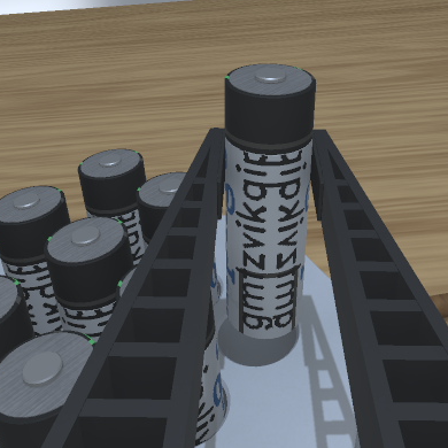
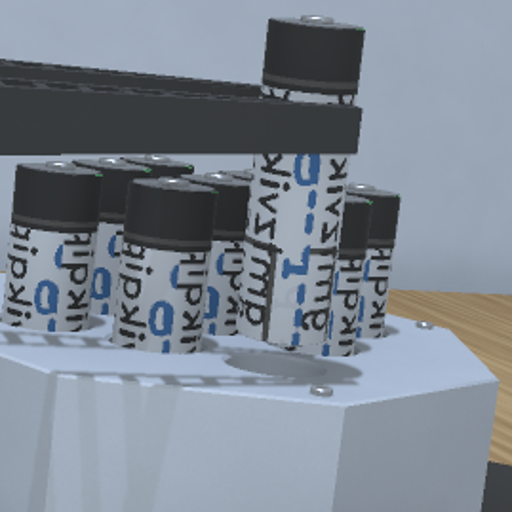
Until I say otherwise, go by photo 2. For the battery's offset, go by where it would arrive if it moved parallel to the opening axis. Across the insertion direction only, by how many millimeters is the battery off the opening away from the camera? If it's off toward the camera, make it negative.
-2.4 mm
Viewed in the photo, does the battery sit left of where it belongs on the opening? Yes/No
No
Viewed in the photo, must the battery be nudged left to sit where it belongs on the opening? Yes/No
Yes
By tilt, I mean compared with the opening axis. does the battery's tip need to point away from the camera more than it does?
no
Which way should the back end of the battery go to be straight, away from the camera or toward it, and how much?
Away from the camera, 4.9 degrees.
